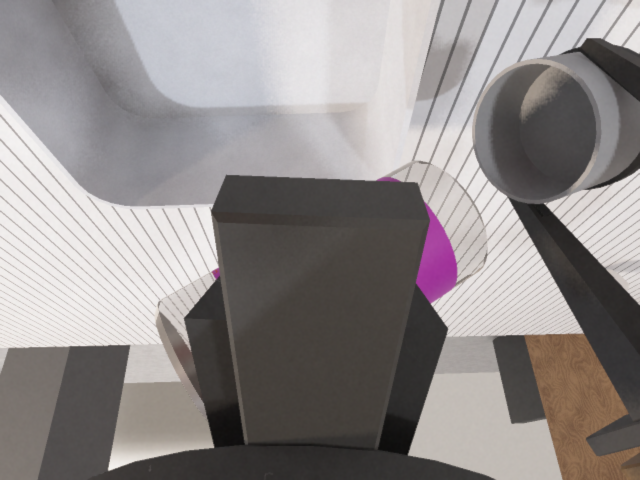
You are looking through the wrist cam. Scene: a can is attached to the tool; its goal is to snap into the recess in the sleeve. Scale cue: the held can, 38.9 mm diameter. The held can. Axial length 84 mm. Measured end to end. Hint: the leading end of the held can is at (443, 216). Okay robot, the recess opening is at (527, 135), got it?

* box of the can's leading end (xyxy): [406, 163, 487, 265]
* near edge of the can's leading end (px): (479, 211)
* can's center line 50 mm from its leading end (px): (303, 300)
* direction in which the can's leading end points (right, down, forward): [0.84, -0.48, 0.24]
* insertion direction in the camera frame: [0.87, -0.28, 0.42]
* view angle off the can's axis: 61°
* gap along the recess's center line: 30.6 mm
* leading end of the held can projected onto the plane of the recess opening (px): (511, 192)
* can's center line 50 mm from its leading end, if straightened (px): (298, 265)
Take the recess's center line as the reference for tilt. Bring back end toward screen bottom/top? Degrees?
Toward screen top, 12°
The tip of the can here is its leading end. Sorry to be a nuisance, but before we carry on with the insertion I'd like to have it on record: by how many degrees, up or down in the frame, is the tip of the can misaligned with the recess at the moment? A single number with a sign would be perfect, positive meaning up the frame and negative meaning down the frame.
+12°
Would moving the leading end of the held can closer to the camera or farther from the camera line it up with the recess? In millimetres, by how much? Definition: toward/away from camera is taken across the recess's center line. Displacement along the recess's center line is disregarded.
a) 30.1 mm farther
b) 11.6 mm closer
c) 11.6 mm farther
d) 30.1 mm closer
b
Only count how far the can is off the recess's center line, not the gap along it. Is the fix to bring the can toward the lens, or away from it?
Toward the lens, 11.6 mm.
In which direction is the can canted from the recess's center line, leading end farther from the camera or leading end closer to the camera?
closer
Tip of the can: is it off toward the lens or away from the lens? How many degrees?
Toward the lens, 10°
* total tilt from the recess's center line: 16°
